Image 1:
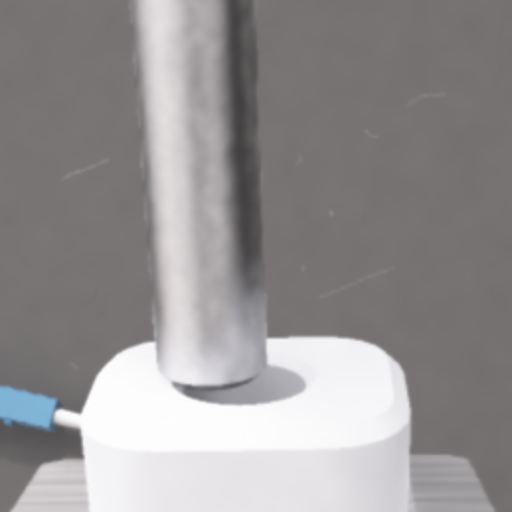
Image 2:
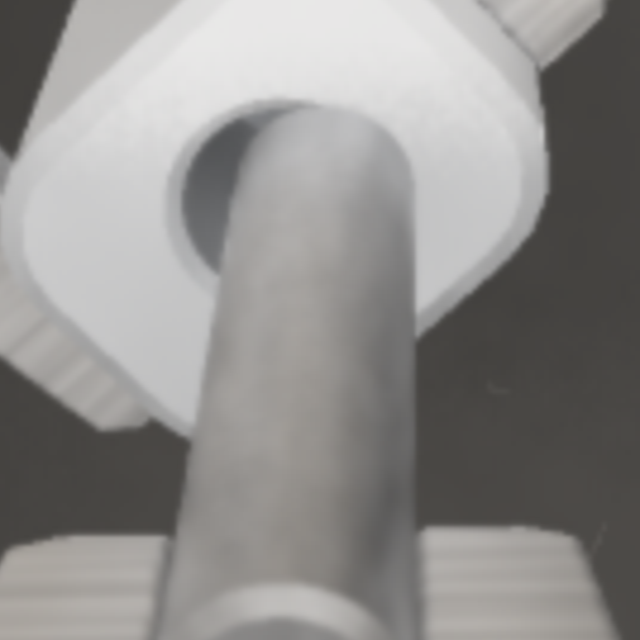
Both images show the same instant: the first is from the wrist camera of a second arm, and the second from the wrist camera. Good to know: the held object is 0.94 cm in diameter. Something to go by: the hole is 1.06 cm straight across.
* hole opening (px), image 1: (243, 376)
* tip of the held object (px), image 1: (212, 373)
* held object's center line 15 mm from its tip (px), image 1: (203, 199)
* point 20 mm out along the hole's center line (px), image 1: (233, 139)
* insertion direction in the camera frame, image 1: [0.01, 0.90, 0.45]
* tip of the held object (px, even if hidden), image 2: (325, 186)
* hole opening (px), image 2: (281, 210)
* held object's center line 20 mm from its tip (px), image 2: (314, 326)
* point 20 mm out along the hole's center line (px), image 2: (264, 353)
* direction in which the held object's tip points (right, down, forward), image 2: [0.00, -0.43, 0.90]
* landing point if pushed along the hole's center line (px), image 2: (325, 185)
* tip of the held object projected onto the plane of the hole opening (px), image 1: (213, 374)
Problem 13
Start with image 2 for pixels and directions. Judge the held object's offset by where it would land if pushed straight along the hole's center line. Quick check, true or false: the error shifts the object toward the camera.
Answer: True
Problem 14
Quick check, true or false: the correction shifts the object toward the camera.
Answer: False
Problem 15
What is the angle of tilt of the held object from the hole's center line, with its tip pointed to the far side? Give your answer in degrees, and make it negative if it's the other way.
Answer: 0
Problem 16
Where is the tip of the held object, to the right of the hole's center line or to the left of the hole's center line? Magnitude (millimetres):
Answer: right, 2.2 mm
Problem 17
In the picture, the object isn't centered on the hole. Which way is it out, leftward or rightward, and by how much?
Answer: Rightward, 2.2 mm
